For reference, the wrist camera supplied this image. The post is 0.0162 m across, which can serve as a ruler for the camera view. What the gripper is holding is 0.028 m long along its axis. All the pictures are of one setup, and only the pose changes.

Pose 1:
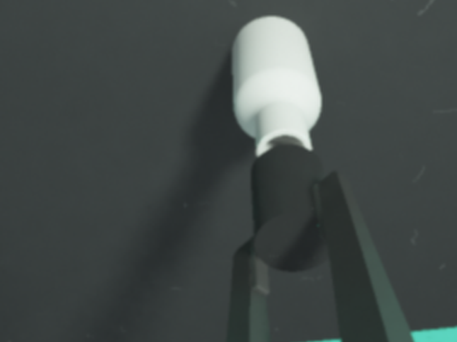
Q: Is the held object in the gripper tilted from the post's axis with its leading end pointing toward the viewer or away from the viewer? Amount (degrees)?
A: 0 deg
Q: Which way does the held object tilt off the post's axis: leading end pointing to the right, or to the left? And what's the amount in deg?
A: 0 deg
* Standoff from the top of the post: 10 mm

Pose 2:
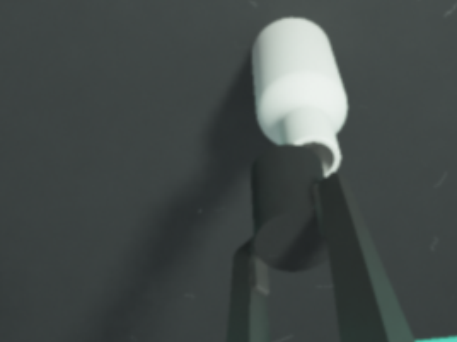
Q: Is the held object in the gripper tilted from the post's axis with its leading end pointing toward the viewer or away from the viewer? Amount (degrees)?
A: 0 deg
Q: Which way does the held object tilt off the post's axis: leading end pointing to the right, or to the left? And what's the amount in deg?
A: 0 deg
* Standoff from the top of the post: 2 mm

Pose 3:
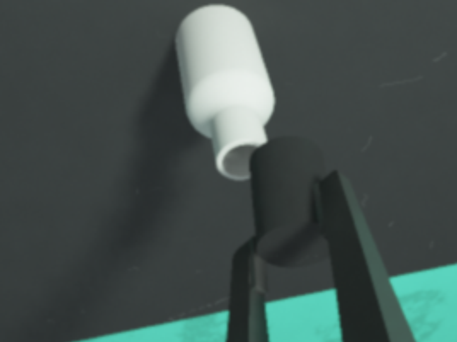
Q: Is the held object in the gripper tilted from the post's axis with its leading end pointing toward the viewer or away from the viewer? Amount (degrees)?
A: Toward, 4 deg
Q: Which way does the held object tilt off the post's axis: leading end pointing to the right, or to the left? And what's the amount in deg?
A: Right, 7 deg
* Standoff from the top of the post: 10 mm

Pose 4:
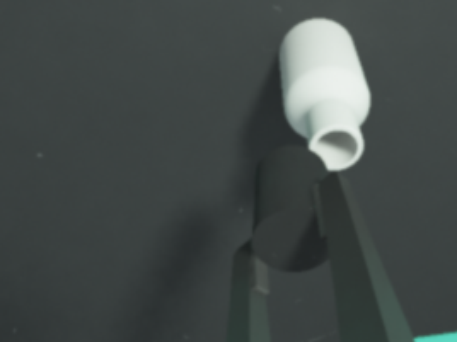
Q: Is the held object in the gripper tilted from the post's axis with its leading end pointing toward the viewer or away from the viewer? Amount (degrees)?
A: Away, 1 deg
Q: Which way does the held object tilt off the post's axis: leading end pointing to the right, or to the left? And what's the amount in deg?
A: Right, 2 deg
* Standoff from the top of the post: 13 mm

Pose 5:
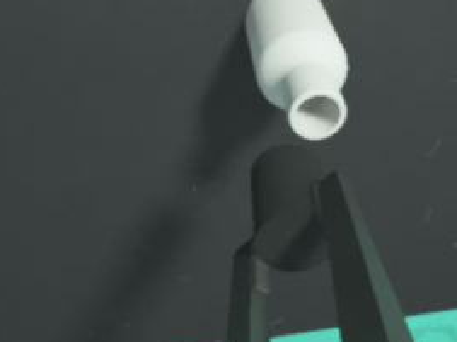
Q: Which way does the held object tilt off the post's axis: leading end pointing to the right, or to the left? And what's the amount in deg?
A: Right, 4 deg
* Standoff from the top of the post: 8 mm

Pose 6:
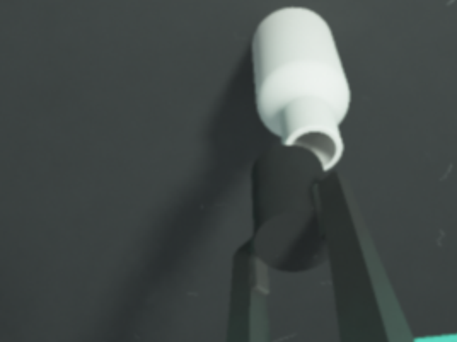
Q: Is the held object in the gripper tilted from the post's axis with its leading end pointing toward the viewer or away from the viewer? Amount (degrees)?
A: Away, 1 deg
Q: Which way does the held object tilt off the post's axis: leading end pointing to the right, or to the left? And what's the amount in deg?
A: 0 deg
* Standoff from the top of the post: 0 mm

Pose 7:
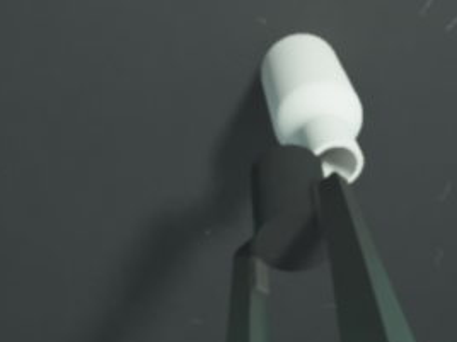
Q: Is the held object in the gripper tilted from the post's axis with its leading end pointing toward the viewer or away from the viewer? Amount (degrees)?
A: Toward, 3 deg
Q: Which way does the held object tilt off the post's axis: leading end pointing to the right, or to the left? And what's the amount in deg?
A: Right, 4 deg
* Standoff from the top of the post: 1 mm

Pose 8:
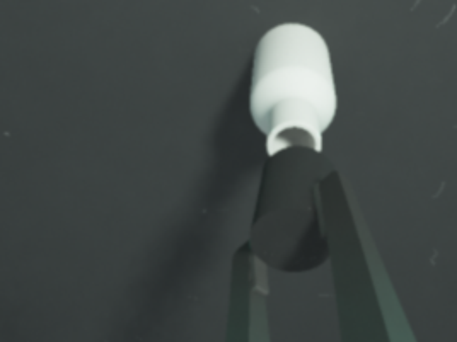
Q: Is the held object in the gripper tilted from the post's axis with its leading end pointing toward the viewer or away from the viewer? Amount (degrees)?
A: Toward, 1 deg
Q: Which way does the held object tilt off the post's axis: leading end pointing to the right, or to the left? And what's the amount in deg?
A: Right, 5 deg
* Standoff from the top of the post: 14 mm
